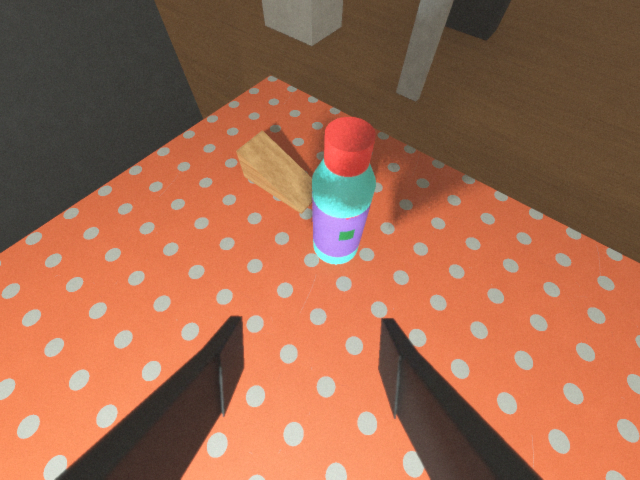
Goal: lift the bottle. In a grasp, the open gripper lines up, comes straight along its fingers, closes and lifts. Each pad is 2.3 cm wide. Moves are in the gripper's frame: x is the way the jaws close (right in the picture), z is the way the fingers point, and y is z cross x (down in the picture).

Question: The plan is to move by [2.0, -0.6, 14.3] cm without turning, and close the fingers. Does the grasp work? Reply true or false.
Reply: true

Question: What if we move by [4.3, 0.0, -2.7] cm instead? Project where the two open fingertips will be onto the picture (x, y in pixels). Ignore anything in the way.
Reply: [361, 393] and [538, 395]

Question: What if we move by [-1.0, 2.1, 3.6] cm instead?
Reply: [245, 339] and [345, 340]
